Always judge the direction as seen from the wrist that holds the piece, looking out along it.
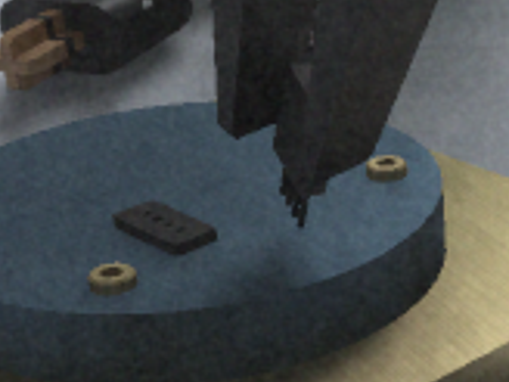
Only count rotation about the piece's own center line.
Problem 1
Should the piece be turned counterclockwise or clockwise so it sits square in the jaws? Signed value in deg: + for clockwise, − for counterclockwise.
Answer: -31

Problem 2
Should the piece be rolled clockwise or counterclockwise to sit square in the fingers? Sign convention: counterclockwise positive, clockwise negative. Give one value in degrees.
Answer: +31

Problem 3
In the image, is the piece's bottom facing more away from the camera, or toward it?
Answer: away
